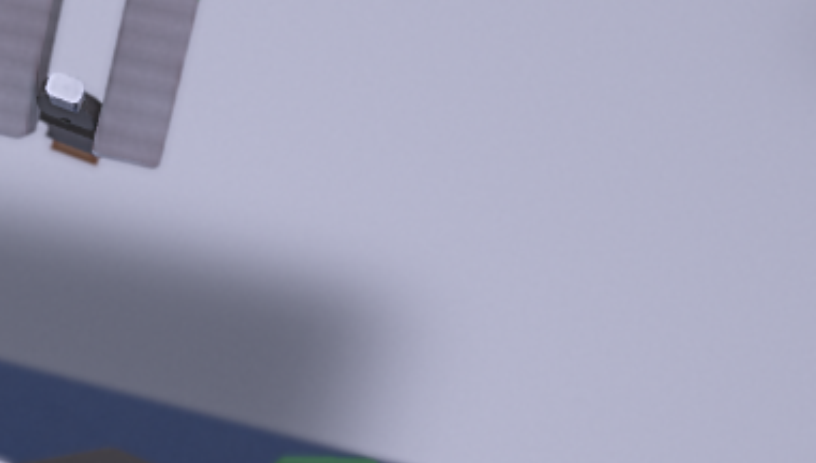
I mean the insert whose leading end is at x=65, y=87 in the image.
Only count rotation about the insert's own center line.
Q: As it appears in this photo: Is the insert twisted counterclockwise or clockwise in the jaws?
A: Clockwise
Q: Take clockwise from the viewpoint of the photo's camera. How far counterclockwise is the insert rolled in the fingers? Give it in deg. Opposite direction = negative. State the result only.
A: -7.7
